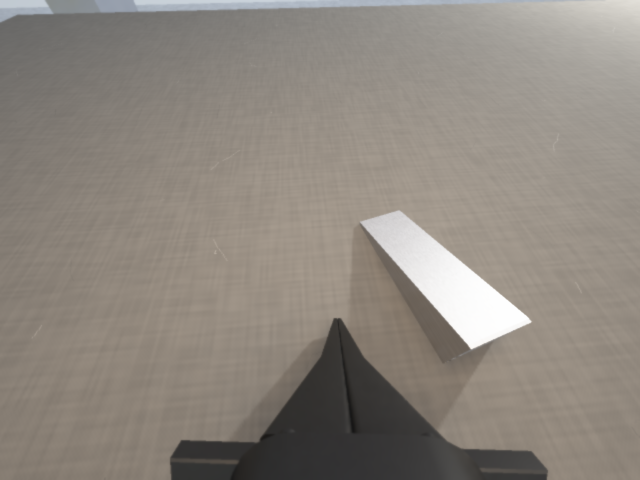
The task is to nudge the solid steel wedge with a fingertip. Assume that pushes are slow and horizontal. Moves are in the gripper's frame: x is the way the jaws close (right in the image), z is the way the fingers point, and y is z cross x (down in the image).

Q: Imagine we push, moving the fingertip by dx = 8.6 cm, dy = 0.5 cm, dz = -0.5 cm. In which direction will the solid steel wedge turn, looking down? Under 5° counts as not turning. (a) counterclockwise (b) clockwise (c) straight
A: a
